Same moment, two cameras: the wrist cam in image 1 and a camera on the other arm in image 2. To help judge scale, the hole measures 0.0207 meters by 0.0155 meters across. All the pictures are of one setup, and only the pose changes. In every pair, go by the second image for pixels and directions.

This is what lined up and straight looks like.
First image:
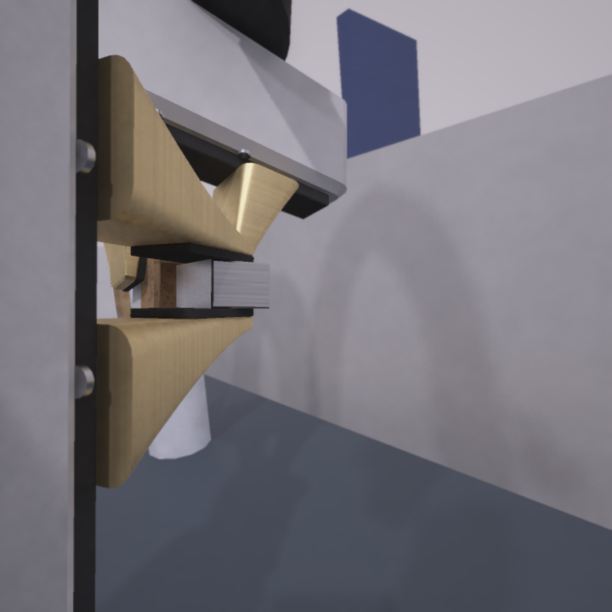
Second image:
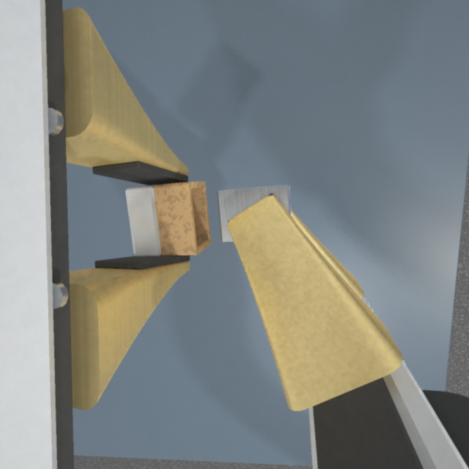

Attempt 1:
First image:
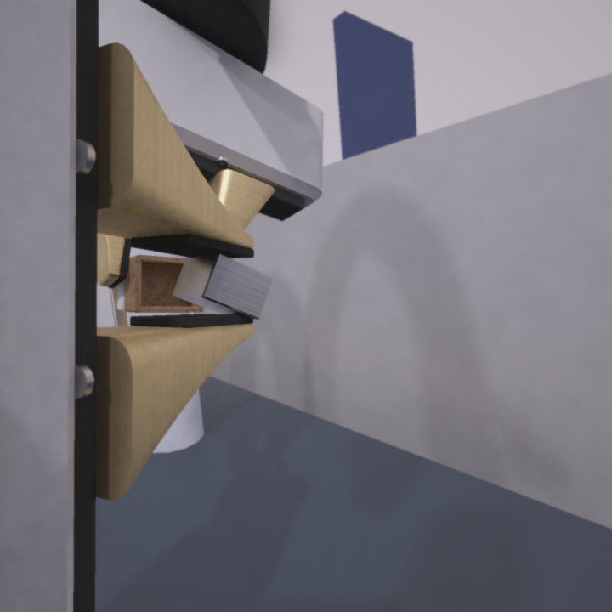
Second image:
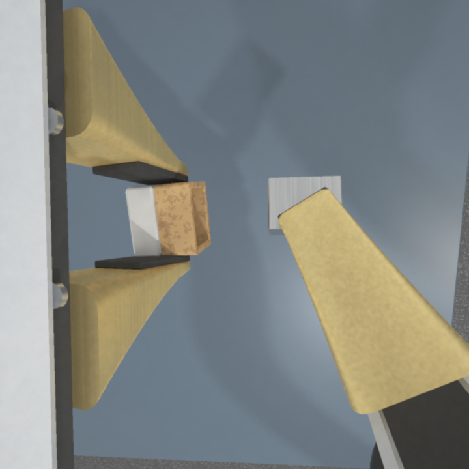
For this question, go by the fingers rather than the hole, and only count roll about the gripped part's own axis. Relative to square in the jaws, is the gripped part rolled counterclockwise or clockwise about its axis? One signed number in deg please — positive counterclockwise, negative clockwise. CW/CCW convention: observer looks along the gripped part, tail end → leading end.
-20
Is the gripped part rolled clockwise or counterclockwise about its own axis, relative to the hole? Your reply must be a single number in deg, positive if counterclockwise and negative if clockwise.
-20
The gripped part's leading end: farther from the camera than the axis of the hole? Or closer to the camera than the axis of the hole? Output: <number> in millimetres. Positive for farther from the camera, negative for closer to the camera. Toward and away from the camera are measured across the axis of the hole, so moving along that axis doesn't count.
1.1
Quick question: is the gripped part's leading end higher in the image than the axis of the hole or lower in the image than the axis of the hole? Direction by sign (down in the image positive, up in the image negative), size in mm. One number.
-1.5
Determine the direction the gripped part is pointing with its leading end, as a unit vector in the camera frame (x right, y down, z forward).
[-0.99, 0.00, 0.15]

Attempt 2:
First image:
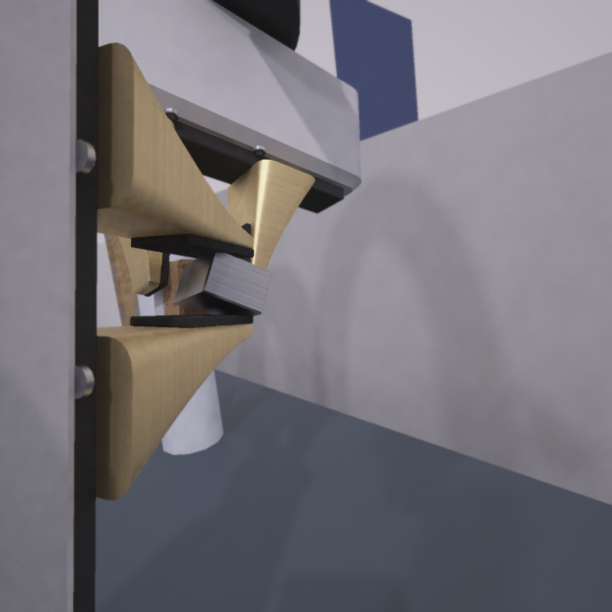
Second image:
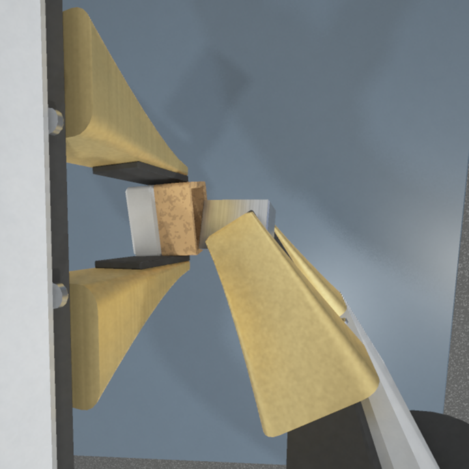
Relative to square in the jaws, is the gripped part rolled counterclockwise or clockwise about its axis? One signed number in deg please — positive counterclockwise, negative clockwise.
-19
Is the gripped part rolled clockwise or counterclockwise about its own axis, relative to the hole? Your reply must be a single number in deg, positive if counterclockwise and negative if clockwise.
-22
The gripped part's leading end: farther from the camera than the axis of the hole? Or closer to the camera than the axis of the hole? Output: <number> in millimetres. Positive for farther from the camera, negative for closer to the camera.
1.6
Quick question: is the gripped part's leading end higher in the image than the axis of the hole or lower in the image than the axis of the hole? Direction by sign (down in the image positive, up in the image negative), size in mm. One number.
4.5
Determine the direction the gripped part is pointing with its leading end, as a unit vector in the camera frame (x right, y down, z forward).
[-0.95, -0.03, 0.32]
